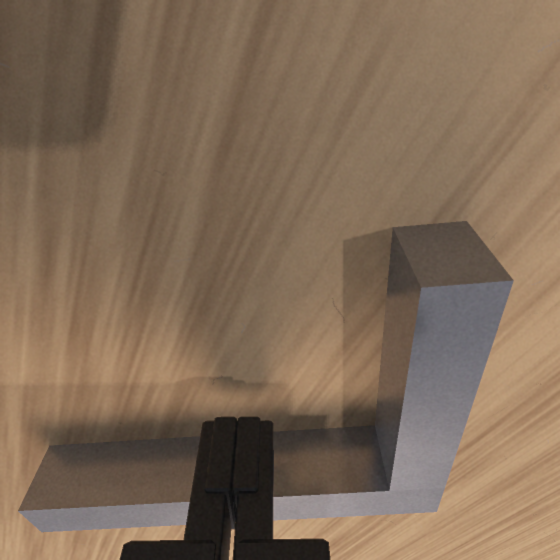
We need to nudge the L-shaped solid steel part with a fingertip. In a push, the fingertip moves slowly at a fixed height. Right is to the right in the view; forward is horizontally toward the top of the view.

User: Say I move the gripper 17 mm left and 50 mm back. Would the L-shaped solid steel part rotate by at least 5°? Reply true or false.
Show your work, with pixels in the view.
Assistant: The push goes from (239, 438) to (199, 519).
In the view, it goes mostly down.
The center of mass is at (292, 445). Projected to the push's height, it's at (292, 460).
The push's line passes left of the center of mass.
Pushing down, left of the center of mass, turns it counterclockwise.
Answer: true

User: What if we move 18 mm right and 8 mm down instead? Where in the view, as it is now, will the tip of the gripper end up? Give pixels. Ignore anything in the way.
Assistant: (305, 413)

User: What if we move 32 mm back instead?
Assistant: (245, 494)
